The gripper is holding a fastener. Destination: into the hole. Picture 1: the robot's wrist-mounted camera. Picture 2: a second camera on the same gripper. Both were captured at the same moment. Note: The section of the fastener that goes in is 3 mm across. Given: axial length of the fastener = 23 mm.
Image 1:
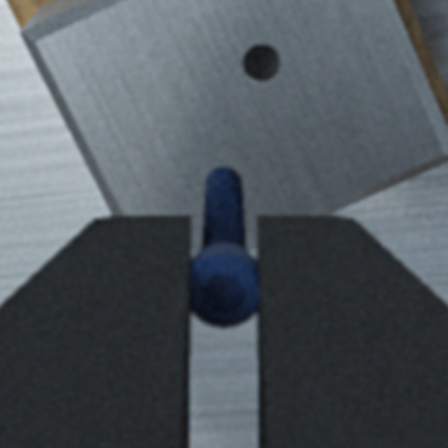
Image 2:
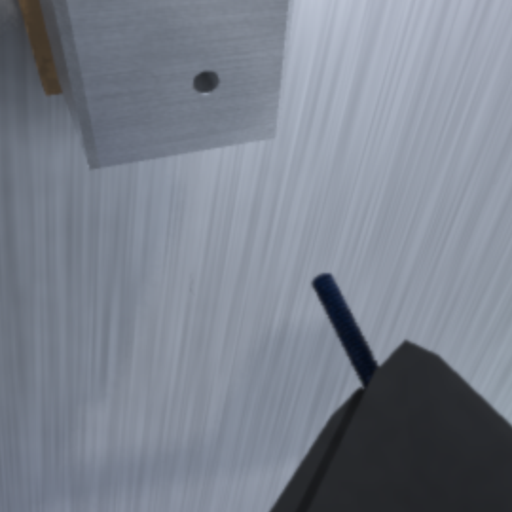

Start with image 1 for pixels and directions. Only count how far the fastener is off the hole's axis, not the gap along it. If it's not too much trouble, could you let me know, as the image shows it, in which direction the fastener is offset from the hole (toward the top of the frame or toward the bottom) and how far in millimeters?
Toward the bottom of the frame, 1.4 mm
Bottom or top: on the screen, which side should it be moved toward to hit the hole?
top
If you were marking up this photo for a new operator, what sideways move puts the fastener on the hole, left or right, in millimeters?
Right, 4.9 mm
